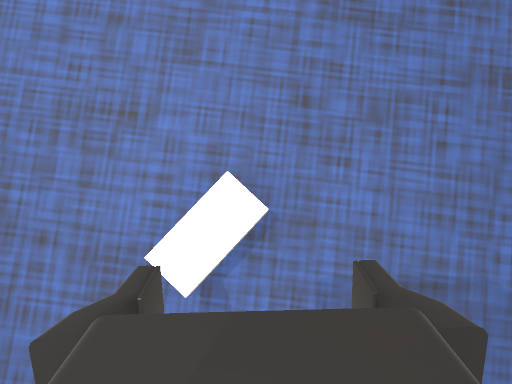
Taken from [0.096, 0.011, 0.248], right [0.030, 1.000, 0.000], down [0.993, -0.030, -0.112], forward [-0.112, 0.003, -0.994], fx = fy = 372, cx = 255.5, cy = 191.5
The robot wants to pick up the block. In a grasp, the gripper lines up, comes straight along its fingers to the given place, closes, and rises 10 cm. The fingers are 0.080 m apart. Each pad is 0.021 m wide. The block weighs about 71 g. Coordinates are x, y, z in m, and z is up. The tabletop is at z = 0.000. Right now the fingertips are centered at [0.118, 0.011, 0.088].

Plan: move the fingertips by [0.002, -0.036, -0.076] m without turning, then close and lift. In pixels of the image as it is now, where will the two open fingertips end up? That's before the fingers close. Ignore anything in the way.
[135, 275] and [264, 271]

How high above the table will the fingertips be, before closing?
0.013 m

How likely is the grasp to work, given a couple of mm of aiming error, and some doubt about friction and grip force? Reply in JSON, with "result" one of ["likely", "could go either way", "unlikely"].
{"result": "unlikely"}

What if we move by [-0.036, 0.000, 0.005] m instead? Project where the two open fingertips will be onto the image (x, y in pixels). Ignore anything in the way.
[159, 202] and [350, 197]

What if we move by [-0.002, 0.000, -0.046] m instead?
[183, 271] and [330, 268]

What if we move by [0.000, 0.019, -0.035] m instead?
[216, 277] and [371, 273]

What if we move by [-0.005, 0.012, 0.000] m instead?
[191, 276] and [380, 271]

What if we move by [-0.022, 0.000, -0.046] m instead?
[183, 235] and [328, 231]

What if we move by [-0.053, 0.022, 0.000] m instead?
[213, 164] and [395, 159]

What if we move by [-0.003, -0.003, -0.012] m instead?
[162, 279] and [338, 274]

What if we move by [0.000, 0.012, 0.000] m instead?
[190, 287] and [379, 282]
